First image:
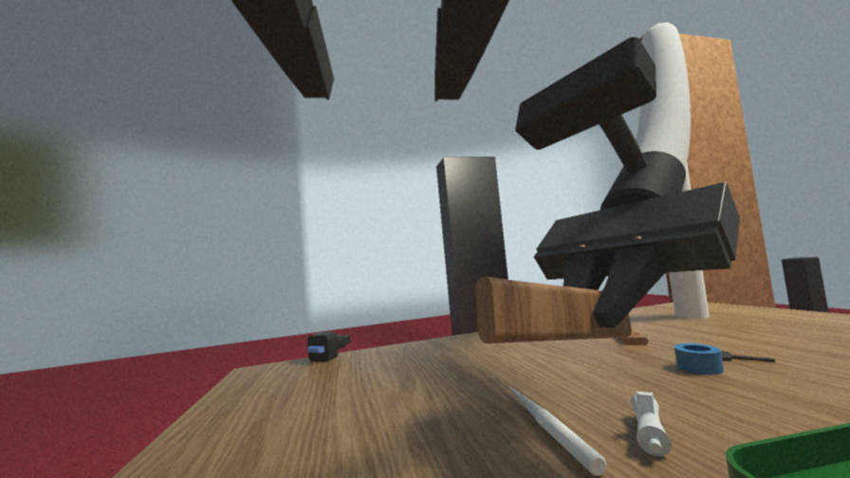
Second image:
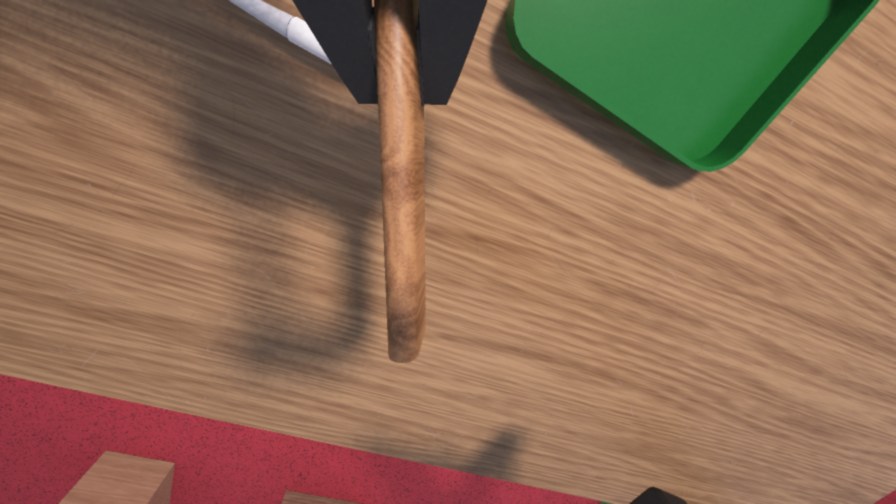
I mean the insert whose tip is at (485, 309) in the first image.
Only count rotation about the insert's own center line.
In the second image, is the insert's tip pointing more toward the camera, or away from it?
Away
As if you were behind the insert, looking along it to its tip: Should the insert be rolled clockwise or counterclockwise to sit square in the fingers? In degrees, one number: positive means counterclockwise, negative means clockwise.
4
